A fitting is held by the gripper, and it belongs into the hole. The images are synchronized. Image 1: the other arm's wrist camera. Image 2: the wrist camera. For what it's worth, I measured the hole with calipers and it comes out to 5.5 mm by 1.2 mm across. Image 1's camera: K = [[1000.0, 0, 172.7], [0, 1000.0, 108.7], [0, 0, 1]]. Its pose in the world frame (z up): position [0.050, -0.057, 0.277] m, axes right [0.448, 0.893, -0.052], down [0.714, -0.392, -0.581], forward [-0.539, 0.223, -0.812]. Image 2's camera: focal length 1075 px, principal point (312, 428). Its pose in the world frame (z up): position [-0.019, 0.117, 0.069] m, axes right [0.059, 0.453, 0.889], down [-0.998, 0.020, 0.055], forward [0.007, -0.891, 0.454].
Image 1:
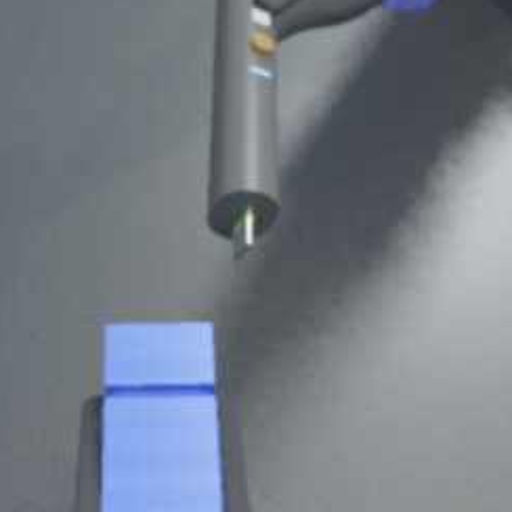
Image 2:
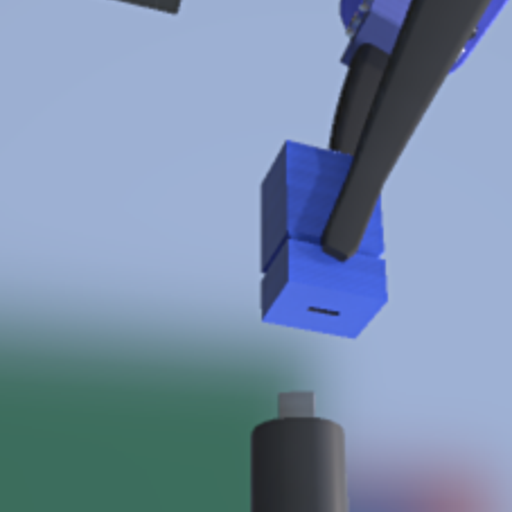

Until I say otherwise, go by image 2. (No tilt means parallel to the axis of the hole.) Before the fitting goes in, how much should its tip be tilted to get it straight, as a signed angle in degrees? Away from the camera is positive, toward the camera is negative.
-5.1°
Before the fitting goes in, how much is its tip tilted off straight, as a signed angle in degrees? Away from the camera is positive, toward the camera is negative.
+5.1°
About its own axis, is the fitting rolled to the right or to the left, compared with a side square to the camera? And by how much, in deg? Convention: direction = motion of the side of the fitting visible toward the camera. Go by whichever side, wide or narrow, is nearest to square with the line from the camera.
Can't tell exactly from this view: probably between 8.0° left and 21.0° right. A closer look or another angle would help.
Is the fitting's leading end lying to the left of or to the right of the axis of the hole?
Left
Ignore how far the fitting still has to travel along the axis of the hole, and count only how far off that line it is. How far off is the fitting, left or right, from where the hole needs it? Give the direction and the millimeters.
5 mm left
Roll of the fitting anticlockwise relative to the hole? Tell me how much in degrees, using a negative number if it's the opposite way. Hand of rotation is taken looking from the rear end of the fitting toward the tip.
21.9
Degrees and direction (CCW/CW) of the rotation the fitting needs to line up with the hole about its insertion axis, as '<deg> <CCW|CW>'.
21.9 CW
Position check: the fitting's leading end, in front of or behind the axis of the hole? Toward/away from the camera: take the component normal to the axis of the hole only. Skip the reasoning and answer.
In front
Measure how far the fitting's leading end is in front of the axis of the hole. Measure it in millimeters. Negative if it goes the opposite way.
16
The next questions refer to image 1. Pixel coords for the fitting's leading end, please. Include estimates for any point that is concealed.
(242, 252)
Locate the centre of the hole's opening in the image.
(159, 358)
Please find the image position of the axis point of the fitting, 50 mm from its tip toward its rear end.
(244, 39)
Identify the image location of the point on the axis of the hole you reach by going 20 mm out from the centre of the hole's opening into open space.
(157, 233)
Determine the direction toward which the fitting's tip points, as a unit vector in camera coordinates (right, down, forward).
[-0.06, 0.71, -0.70]
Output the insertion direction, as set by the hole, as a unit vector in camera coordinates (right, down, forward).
[0.02, 0.74, -0.68]
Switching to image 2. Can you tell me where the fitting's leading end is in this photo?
(296, 393)
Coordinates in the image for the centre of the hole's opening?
(323, 311)
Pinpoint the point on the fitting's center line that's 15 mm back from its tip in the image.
(298, 486)
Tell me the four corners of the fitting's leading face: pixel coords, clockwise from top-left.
(278, 392), (315, 391), (315, 394), (278, 395)
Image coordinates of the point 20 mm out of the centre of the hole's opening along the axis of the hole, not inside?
(327, 419)
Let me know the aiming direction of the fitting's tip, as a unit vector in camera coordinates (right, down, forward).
[-0.03, -0.86, 0.51]
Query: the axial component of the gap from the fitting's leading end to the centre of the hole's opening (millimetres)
24 mm
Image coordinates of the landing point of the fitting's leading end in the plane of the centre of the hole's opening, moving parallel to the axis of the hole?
(293, 255)
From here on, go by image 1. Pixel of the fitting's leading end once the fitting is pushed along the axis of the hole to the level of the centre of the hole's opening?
(254, 394)
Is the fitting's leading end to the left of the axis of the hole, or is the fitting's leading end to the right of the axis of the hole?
Right
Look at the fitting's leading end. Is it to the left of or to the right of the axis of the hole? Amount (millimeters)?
Right, 13 mm
